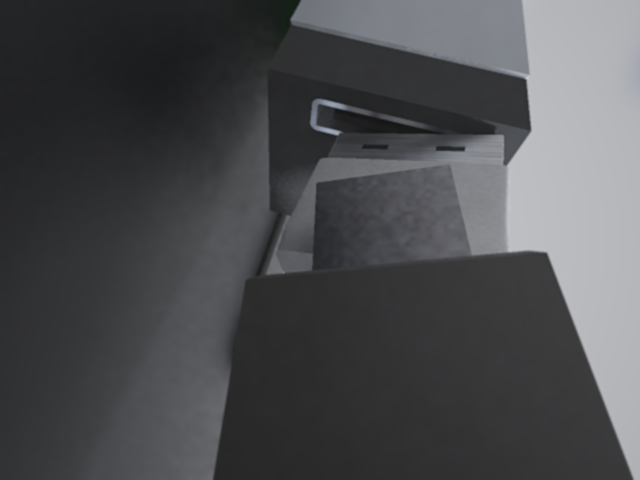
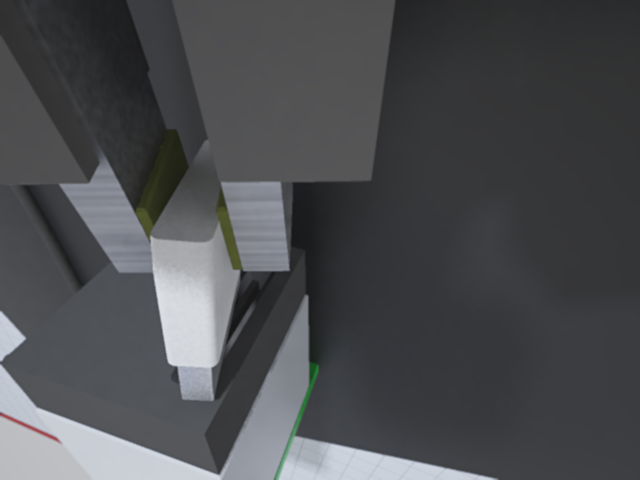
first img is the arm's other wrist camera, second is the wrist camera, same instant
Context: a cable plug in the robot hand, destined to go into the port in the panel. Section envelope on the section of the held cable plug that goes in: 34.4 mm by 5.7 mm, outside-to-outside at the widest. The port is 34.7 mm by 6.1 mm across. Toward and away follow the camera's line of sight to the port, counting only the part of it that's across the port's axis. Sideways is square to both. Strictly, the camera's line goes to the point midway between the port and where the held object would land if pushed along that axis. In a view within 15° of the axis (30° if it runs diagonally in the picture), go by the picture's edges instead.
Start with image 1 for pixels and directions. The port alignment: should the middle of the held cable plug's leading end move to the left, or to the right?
left

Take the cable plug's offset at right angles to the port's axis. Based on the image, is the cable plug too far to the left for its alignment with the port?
No

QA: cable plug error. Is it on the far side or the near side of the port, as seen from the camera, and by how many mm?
Far side, 1.3 mm

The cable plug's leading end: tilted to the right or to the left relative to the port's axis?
right

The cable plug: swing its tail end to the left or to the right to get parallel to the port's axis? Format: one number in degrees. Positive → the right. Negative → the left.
4

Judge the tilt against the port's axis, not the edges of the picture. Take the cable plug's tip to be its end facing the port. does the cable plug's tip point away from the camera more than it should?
yes

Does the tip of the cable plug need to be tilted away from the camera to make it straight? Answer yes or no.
no

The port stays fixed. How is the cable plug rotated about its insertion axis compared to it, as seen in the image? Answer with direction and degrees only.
counterclockwise 18 degrees

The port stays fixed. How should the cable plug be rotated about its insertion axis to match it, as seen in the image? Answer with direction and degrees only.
clockwise 18 degrees
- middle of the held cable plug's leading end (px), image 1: (415, 144)
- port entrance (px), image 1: (393, 133)
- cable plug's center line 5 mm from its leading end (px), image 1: (412, 158)
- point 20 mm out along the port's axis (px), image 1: (379, 201)
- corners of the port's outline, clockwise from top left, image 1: (317, 103), (477, 141), (465, 161), (315, 125)
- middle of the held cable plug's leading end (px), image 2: (215, 330)
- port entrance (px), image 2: (230, 317)
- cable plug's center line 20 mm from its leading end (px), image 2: (212, 259)
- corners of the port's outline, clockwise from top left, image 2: (250, 266), (271, 271), (202, 385), (175, 376)
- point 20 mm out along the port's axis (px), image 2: (217, 251)
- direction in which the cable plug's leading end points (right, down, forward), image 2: [-0.12, 0.81, 0.57]
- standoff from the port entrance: 1.3 mm
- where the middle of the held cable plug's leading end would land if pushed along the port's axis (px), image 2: (216, 333)
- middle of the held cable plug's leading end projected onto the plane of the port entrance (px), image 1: (416, 140)

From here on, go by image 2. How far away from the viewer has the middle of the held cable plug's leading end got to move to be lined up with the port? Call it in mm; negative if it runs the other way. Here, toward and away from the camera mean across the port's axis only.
3.9

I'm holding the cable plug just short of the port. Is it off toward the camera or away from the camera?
It's off toward the camera.
